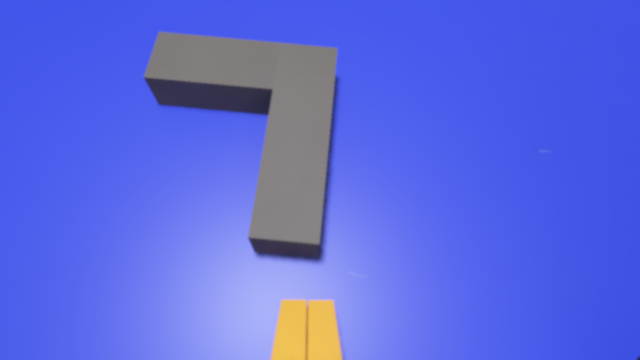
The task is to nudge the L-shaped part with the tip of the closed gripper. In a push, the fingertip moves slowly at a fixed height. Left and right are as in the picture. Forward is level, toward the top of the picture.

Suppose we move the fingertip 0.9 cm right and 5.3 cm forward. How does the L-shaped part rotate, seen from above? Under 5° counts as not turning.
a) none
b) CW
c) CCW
c
